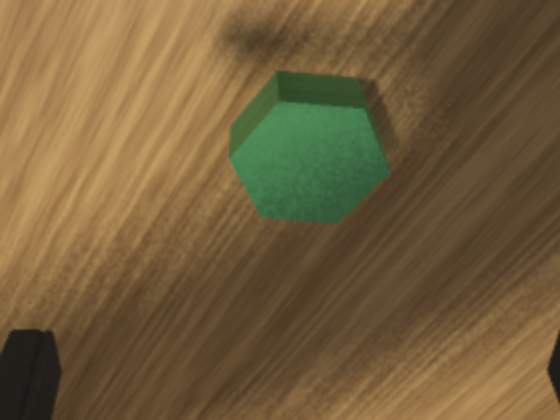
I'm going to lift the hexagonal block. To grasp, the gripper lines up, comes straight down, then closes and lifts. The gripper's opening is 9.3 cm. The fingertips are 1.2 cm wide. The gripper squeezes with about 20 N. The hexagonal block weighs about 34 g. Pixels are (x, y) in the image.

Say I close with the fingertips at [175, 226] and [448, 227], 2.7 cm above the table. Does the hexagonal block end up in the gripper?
No.
